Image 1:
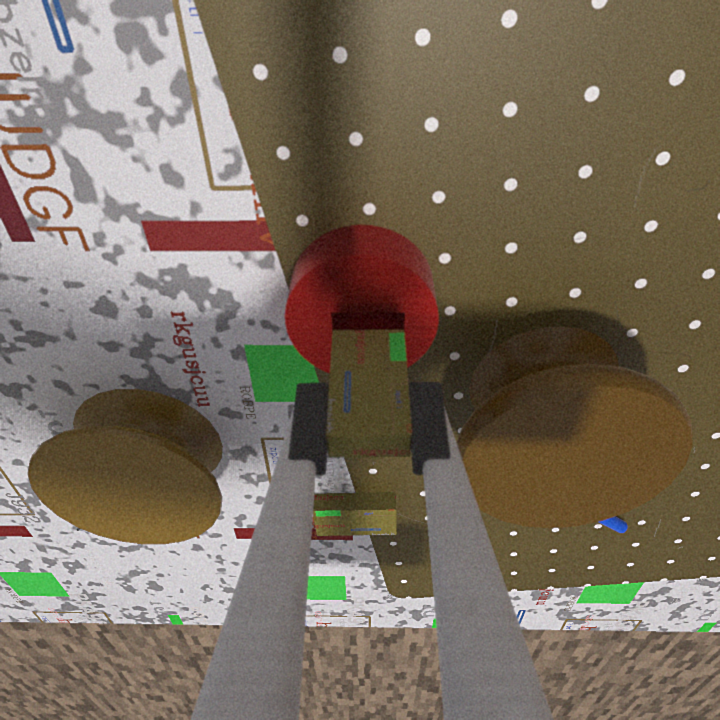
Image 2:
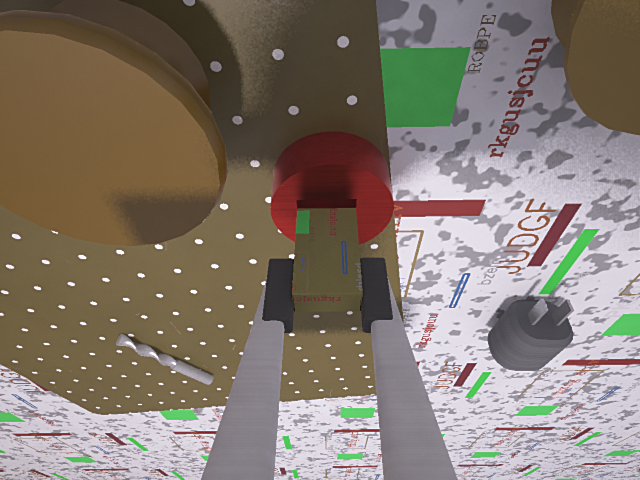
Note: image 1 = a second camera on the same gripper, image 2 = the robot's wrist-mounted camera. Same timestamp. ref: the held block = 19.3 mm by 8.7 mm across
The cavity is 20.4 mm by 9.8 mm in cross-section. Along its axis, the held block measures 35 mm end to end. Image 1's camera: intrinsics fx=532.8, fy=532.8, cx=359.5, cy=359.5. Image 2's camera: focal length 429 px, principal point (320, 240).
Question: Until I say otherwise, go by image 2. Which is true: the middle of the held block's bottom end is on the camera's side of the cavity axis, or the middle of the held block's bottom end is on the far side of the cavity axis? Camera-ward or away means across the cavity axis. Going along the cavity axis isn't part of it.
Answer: Camera's side

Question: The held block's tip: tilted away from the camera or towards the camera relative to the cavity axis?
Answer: Away

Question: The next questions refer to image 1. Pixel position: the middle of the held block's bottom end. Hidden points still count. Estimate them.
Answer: (368, 340)

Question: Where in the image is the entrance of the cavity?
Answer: (368, 326)

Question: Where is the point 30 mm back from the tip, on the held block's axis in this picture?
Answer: (369, 428)

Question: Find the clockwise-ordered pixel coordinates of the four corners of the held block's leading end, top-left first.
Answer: (332, 329), (403, 328), (402, 351), (334, 352)

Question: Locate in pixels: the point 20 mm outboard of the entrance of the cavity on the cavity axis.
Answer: (367, 374)

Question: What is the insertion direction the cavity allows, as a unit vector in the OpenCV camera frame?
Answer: [0.02, -0.65, 0.76]

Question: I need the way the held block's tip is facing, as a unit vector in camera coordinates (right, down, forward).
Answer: [0.01, -0.72, 0.70]

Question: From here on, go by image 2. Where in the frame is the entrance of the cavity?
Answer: (326, 209)

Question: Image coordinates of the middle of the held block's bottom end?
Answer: (326, 217)

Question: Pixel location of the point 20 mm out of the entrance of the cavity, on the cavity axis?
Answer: (327, 255)

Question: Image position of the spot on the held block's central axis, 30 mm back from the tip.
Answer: (327, 287)

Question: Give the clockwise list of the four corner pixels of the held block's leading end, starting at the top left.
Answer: (297, 207), (355, 207), (354, 226), (298, 226)

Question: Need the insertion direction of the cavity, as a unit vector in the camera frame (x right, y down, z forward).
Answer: [-0.01, -0.77, 0.63]

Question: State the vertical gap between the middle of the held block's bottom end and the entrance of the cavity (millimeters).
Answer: 4.7 mm

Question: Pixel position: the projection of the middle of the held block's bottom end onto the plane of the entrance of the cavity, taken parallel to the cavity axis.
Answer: (326, 207)

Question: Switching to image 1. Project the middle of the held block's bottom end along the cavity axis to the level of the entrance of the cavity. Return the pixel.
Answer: (368, 330)
